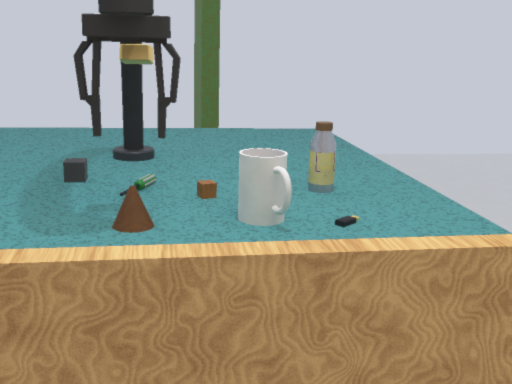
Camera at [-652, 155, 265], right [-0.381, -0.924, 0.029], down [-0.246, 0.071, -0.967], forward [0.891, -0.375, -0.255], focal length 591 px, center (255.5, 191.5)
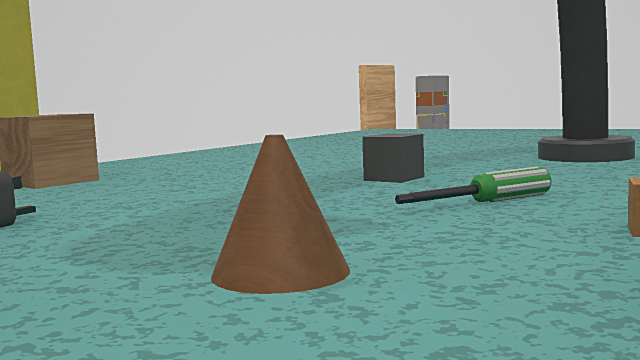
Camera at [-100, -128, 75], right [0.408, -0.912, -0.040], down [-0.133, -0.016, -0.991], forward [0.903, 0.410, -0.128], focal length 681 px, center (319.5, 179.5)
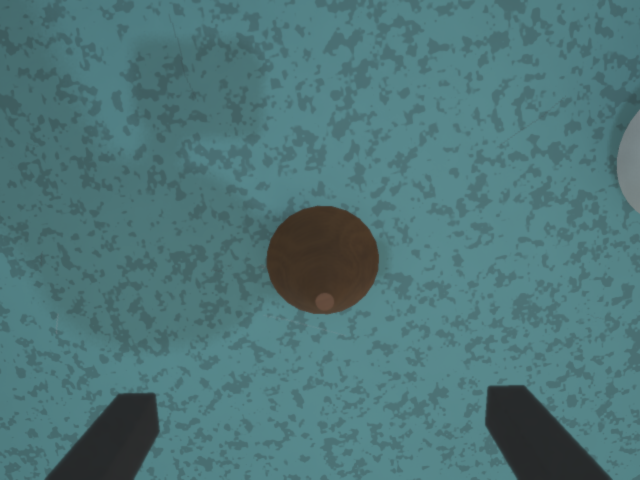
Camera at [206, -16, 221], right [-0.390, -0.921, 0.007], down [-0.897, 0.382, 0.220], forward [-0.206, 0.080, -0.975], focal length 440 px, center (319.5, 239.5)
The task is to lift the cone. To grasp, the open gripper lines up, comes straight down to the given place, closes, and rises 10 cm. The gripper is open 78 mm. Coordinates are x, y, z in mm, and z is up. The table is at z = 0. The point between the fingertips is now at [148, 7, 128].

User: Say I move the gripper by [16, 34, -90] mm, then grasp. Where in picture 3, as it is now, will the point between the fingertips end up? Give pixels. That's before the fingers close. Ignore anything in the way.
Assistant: [232, 284]

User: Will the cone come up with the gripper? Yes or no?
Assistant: No
